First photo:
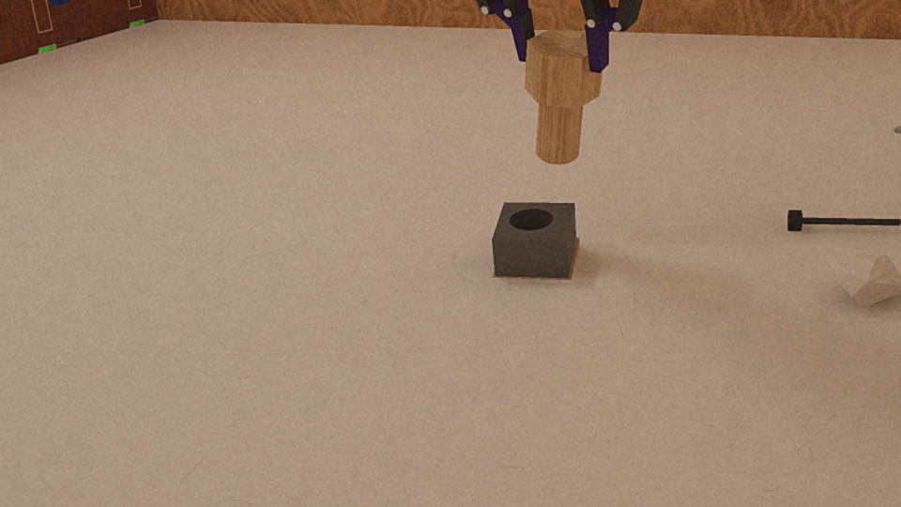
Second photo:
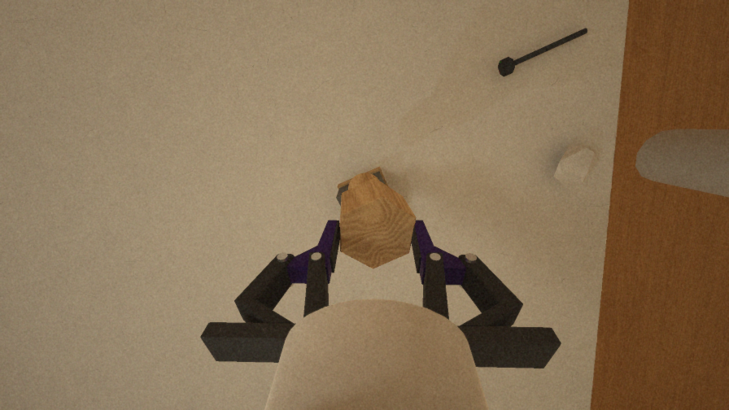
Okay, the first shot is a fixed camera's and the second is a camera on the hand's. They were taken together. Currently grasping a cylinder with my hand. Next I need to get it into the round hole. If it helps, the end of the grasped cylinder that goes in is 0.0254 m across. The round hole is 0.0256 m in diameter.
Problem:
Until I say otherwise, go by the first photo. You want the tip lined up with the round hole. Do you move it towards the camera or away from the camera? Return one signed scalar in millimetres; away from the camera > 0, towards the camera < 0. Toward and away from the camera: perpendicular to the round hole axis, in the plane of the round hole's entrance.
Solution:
-25
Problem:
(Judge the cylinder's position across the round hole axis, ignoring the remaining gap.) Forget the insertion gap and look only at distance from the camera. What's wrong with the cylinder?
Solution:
Too far from the camera.
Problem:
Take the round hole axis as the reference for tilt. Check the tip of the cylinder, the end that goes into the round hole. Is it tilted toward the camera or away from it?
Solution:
Away from it
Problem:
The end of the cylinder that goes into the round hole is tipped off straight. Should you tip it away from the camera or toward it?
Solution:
toward
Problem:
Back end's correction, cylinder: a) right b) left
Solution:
b
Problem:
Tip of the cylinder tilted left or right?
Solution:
Left
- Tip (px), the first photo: x=557, y=155
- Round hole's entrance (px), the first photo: x=531, y=219
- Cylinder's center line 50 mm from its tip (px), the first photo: x=563, y=77
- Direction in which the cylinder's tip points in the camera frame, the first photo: [-0.01, 0.82, 0.57]
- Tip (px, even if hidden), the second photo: x=364, y=188
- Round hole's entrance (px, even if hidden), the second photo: x=365, y=209
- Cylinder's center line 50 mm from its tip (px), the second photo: x=372, y=217
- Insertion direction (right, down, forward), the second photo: [0.04, -0.41, 0.91]
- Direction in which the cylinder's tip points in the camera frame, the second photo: [-0.09, -0.40, 0.91]
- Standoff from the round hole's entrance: 28 mm
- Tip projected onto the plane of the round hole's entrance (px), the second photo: x=365, y=177
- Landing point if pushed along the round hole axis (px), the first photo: x=559, y=197
